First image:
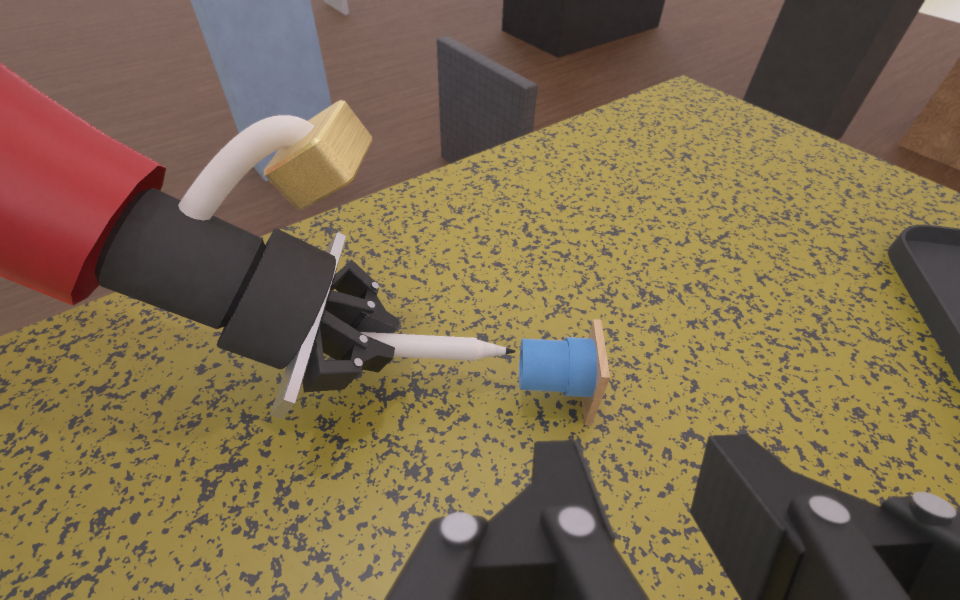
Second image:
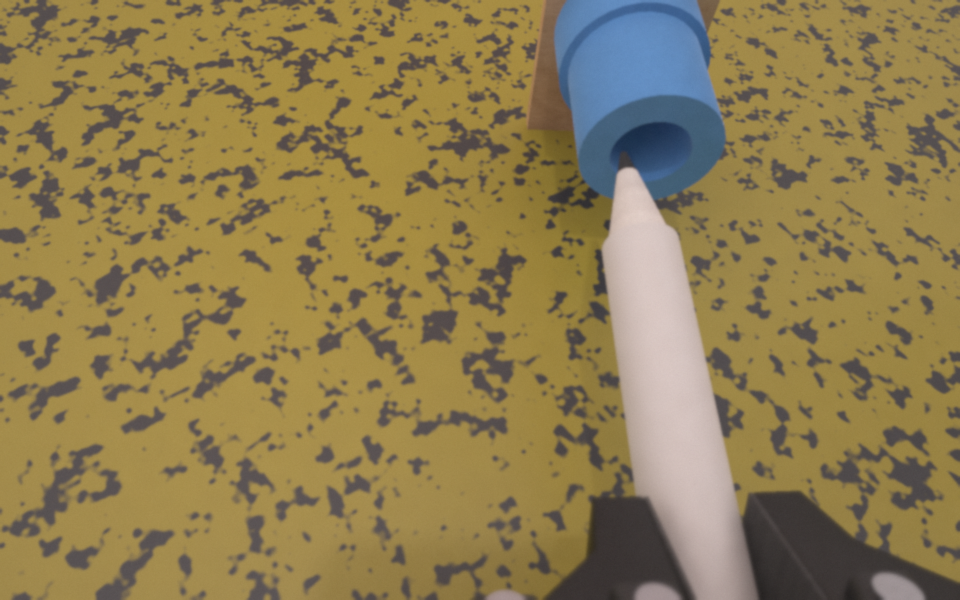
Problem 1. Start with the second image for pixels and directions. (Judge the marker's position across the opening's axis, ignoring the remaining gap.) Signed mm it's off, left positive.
5.0 mm

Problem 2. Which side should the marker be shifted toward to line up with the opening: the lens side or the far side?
the far side

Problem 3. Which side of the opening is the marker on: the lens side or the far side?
the lens side

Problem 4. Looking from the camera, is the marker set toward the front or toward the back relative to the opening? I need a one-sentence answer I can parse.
It is set toward the front.
